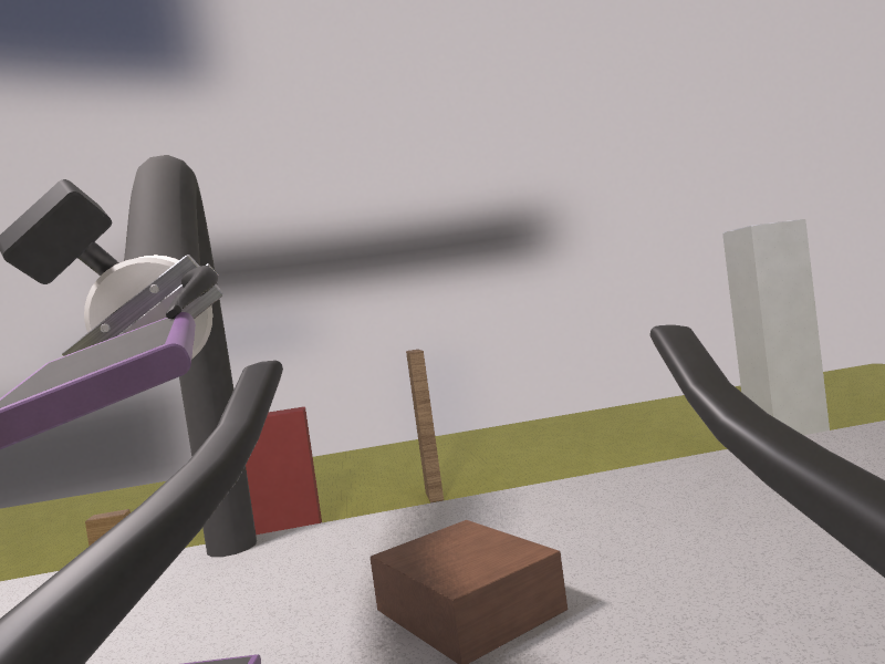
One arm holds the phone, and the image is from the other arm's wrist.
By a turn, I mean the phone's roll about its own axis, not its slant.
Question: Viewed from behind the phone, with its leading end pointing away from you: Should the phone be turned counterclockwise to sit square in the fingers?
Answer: No
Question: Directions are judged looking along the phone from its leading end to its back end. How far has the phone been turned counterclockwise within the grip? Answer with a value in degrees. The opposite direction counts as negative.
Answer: -18
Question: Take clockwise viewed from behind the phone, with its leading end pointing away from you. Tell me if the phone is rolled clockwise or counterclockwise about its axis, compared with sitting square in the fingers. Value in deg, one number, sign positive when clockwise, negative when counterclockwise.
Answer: -18
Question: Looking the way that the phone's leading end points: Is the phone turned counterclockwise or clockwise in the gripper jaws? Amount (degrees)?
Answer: Counterclockwise, 18°
